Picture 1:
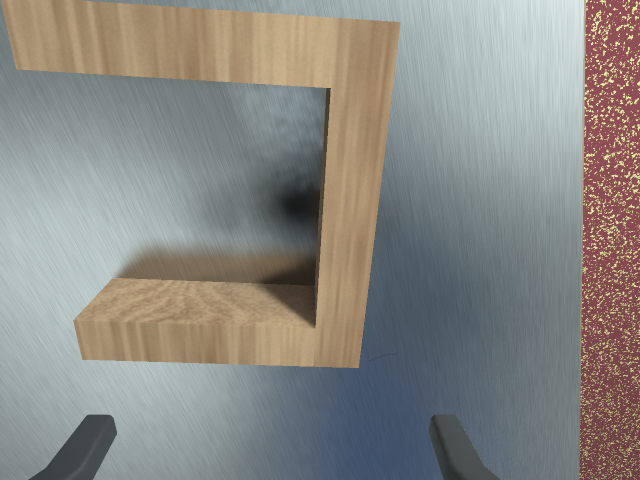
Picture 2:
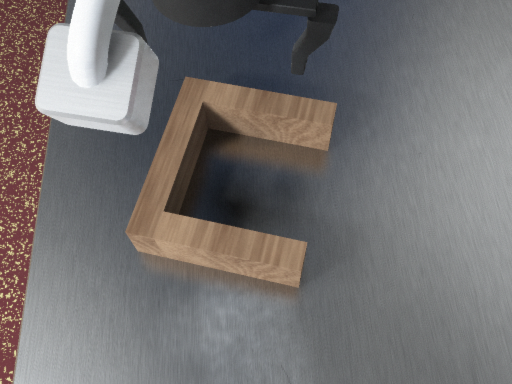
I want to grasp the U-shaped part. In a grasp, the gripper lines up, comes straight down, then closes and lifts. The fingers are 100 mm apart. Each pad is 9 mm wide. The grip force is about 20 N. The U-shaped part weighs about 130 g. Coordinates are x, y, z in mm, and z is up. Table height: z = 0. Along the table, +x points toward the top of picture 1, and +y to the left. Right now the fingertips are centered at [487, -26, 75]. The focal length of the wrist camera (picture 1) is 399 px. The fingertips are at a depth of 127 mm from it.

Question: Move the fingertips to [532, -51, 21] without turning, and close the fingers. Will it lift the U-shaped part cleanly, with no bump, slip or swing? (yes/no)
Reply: yes
